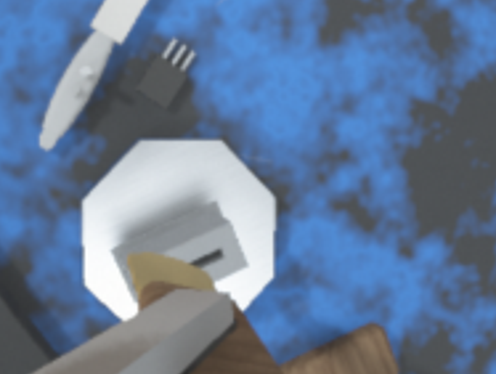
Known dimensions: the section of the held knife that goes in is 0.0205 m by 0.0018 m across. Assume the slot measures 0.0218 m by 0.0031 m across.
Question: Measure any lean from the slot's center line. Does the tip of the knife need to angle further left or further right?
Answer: Further left
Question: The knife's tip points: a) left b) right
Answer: b
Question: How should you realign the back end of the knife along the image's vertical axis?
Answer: Tilt it up
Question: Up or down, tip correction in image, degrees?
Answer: Down 6.0°
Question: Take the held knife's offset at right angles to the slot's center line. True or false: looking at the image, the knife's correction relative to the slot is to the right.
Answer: True
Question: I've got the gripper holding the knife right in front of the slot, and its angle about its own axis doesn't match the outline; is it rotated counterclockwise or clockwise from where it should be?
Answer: It's rotated 37.5° clockwise from where it should be.
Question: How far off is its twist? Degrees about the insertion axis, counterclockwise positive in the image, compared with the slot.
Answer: -37.5
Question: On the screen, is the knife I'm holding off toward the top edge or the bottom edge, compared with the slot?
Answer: top
